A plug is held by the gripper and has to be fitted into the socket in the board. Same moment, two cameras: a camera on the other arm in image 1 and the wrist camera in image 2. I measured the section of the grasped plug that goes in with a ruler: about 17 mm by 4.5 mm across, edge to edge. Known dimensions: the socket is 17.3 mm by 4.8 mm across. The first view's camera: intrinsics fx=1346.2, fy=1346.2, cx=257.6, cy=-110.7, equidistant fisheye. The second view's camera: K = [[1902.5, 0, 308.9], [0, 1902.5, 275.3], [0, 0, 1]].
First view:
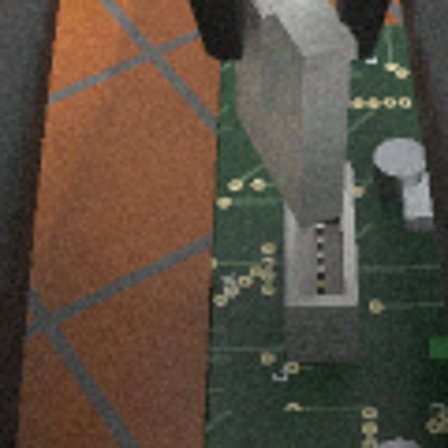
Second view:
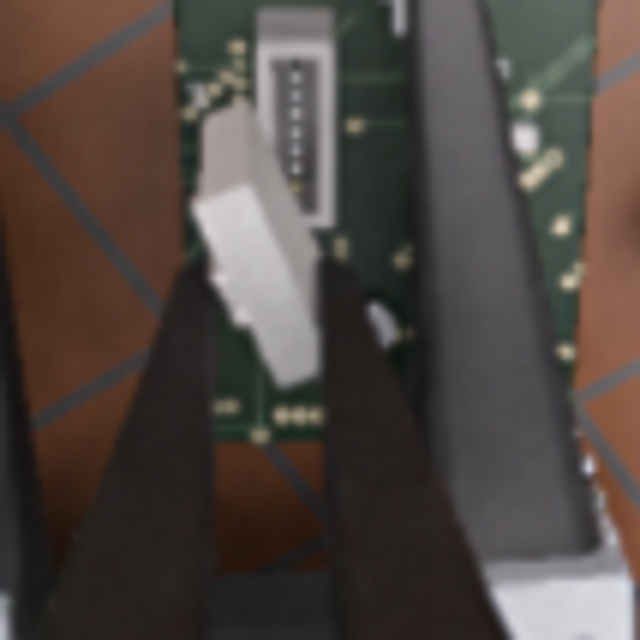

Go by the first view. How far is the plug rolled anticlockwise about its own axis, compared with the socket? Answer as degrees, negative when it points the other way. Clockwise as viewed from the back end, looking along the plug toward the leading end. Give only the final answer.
22
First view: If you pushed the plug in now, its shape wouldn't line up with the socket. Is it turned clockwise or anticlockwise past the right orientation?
It's turned anticlockwise past it.
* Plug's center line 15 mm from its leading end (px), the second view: [264, 248]
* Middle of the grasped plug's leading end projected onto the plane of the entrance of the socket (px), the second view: [265, 140]
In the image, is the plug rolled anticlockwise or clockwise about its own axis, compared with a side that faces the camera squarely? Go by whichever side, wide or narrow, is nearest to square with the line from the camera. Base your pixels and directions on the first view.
Anticlockwise
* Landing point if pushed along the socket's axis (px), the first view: [291, 232]
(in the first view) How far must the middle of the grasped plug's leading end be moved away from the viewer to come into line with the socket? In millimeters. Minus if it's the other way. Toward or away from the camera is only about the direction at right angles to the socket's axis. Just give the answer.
0
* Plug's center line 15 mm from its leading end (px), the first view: [288, 56]
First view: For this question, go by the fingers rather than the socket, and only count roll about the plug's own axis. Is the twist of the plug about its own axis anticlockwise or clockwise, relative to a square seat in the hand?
Anticlockwise
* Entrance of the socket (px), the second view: [295, 138]
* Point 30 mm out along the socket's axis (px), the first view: [316, 24]
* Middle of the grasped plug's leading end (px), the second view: [263, 184]
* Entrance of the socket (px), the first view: [319, 231]
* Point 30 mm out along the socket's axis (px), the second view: [294, 273]
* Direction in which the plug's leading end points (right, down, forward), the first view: [0.01, 0.82, 0.57]
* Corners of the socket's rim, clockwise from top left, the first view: [296, 171], [339, 170], [345, 295], [297, 296]
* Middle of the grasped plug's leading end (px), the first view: [288, 166]
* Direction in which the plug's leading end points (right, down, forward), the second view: [-0.03, -0.42, 0.91]
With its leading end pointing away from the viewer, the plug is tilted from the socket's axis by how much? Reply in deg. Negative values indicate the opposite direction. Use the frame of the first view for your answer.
-2
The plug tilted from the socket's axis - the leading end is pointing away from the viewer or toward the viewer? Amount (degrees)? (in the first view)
2° toward
